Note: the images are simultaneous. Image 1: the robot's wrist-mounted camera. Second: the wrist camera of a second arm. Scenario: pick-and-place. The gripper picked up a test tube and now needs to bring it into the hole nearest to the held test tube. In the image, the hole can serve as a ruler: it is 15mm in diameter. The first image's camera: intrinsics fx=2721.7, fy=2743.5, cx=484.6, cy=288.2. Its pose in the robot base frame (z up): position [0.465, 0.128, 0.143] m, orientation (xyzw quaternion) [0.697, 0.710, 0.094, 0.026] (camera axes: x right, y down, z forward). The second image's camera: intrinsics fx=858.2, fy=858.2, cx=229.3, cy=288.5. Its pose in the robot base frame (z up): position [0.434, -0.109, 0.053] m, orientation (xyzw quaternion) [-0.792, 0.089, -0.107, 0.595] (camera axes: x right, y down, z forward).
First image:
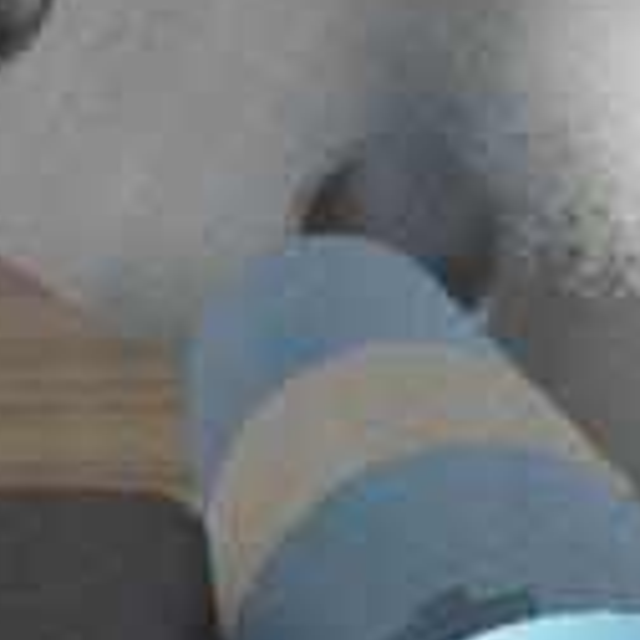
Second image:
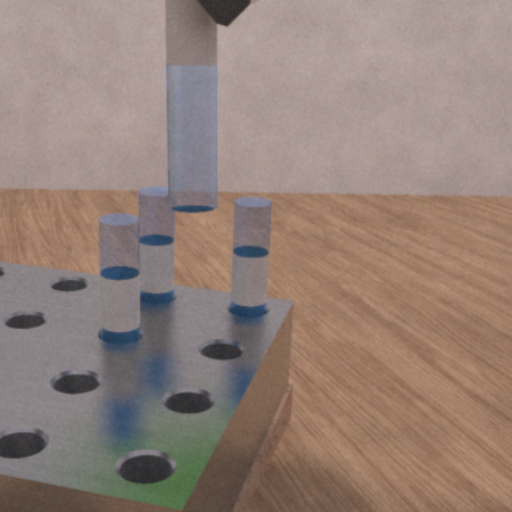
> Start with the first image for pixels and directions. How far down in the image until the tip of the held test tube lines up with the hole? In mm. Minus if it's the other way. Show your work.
Tip at (329, 373), hole at (396, 250)
Gap along the axis ≈ 64.9 mm
Pushed straight in, it lands at (380, 249)
Its miss has a component of 0.3 px up in the image
Scale that way ≈ 13.44 px/mm
Offset = 0.3 / 13.44 = 0.0 mm
Final answer: 0.0

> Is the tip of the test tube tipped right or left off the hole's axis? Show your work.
Tip at (329, 373)
50 mm back along its center line: (433, 600)
If it were straight, that would be at (238, 592)
The difference has a component of 194.2 px right
At about 30.53 px/mm, that's 194.2 / 30.53 = 6.4 mm
Its tail end leans asin(6.4 / 50) = 7° that way, so its tip points left
Final answer: Left
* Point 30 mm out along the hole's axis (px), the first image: (379, 296)
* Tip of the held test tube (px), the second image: (193, 208)
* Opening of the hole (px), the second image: (188, 400)
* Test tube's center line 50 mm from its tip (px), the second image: (191, 31)
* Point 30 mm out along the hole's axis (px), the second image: (190, 315)
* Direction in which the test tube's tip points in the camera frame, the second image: [0.00, 0.97, 0.26]
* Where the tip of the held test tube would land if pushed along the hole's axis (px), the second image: (189, 401)

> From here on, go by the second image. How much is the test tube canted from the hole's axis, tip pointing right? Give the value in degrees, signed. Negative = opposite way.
1

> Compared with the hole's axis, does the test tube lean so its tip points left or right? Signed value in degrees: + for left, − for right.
-1

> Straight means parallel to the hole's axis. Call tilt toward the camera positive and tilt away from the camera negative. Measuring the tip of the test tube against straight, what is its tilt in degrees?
+7°
